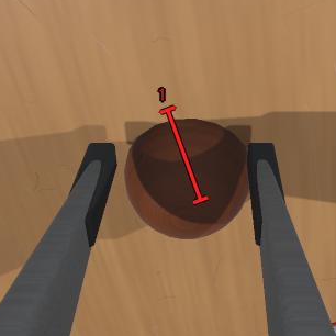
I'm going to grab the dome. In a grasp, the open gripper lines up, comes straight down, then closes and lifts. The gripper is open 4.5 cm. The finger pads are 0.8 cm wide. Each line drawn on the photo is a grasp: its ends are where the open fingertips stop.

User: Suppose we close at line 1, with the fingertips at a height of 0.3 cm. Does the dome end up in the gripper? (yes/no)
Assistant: no
